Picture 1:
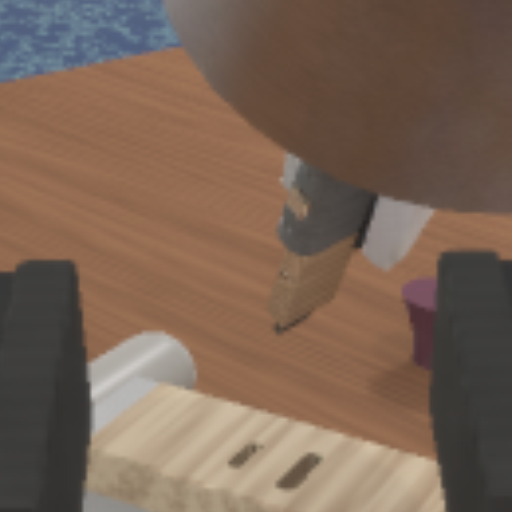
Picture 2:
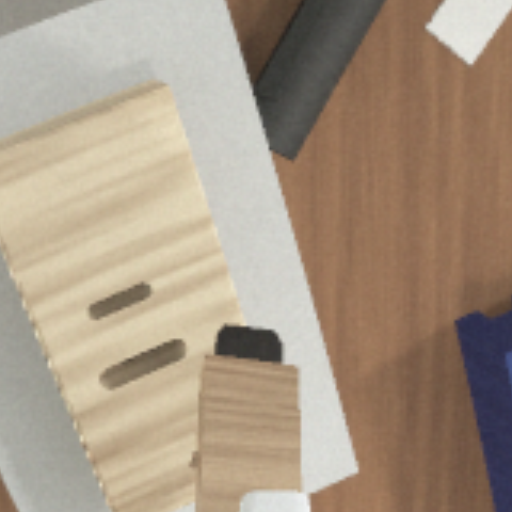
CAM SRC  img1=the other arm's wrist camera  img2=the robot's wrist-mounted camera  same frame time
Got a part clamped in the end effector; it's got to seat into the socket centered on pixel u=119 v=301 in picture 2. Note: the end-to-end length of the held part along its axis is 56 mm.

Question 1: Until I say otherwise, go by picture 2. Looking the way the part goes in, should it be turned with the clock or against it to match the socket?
Against it
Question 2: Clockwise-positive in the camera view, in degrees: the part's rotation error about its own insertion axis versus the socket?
23°
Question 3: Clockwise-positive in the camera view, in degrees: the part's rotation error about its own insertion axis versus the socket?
23°
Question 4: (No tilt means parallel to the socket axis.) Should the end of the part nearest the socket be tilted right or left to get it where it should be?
left
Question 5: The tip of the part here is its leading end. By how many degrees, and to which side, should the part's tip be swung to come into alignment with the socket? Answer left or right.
18 degrees, left
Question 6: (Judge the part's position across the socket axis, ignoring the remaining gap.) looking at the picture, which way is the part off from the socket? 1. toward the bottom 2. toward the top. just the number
2
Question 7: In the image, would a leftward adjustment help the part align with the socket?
Yes
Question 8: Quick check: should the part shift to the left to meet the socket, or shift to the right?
It should shift to the left.
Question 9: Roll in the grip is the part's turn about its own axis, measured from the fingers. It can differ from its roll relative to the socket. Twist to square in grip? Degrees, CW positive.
-11°
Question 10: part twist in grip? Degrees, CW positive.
+11°
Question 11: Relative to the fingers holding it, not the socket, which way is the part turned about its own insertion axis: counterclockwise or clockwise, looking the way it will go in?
Clockwise
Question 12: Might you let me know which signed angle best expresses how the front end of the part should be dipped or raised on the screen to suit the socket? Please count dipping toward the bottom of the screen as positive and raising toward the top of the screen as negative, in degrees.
+29°
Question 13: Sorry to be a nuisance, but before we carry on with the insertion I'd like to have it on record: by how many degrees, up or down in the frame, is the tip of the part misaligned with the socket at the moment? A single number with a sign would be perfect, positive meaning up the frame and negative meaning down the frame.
+29°
